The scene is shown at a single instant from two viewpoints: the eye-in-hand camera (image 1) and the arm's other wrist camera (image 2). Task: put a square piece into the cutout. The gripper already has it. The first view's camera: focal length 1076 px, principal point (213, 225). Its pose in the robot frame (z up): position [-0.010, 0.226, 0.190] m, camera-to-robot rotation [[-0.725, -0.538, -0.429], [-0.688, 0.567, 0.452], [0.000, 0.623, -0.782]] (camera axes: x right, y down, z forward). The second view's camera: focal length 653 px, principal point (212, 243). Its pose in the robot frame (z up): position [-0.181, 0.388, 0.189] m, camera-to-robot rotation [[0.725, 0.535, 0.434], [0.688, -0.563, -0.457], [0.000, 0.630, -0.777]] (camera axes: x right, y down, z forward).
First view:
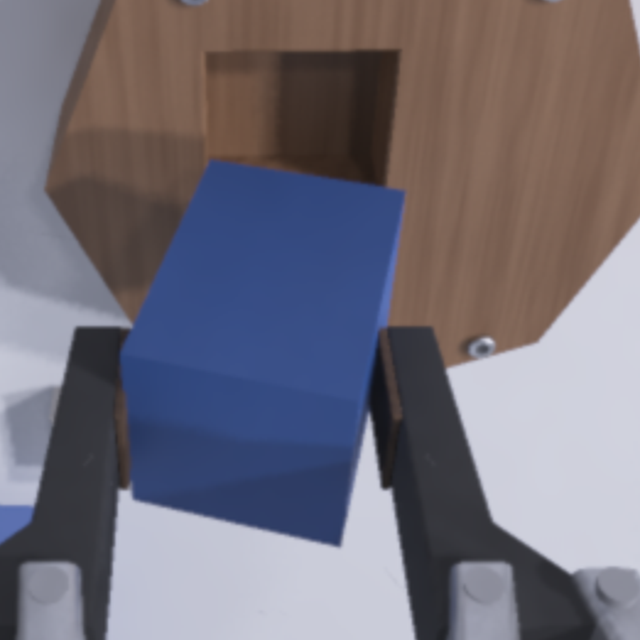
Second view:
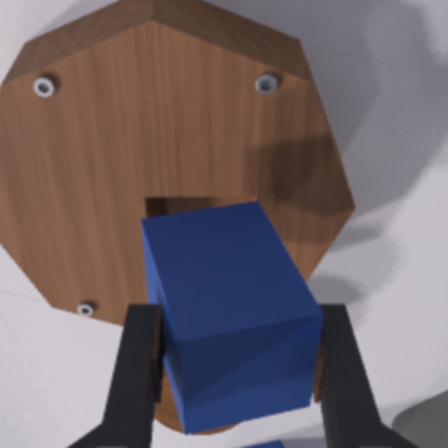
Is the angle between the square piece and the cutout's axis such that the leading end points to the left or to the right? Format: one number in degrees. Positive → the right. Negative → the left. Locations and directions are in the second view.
-15.2
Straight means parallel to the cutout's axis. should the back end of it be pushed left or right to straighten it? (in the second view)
left
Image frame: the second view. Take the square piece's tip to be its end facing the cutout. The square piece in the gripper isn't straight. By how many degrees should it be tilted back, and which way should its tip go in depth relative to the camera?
1.5°, tip toward the camera
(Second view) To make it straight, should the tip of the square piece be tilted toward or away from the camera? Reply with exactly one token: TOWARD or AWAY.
TOWARD
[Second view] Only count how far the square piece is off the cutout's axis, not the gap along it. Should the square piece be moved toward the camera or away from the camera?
away from the camera
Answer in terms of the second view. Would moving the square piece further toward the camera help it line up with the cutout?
No
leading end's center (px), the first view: (301, 250)
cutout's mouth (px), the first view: (297, 133)
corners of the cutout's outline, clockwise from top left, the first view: (204, 53), (398, 51), (381, 205), (207, 207)
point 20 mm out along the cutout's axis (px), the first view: (305, 201)
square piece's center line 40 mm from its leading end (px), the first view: (244, 427)
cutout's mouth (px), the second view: (202, 240)
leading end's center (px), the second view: (201, 256)
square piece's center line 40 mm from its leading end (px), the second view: (244, 360)
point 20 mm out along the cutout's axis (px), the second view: (201, 283)
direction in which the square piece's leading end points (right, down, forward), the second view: [-0.26, -0.59, 0.76]
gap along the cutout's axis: 20 mm
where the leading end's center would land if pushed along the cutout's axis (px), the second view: (202, 214)
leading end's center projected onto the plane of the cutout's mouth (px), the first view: (294, 180)
